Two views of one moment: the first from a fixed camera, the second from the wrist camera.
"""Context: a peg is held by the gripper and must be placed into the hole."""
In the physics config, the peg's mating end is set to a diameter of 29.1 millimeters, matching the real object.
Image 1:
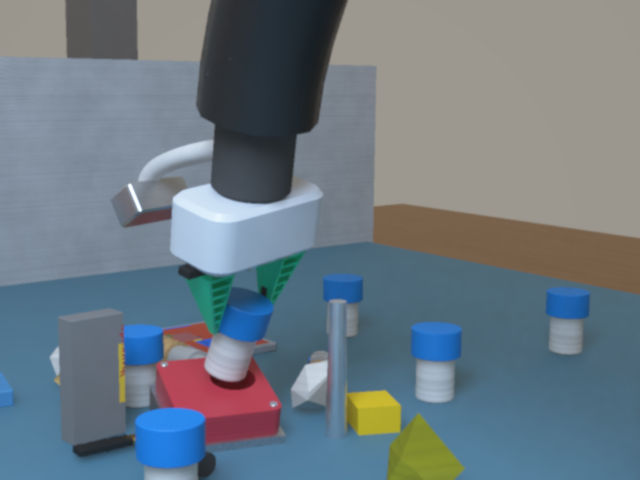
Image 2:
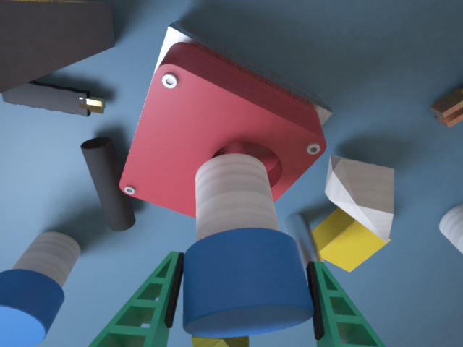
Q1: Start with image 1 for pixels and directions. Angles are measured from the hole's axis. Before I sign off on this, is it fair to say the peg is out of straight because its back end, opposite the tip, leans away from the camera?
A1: Yes
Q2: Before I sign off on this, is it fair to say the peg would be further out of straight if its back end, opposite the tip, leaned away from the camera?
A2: Yes
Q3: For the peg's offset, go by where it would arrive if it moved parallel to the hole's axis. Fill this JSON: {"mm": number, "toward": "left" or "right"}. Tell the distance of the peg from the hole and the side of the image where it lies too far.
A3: {"mm": 6, "toward": "left"}
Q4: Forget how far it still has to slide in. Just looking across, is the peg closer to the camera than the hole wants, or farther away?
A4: closer
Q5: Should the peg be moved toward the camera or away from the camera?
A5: away from the camera
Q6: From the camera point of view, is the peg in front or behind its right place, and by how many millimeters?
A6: In front, 2 mm
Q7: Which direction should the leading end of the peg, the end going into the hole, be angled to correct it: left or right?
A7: right
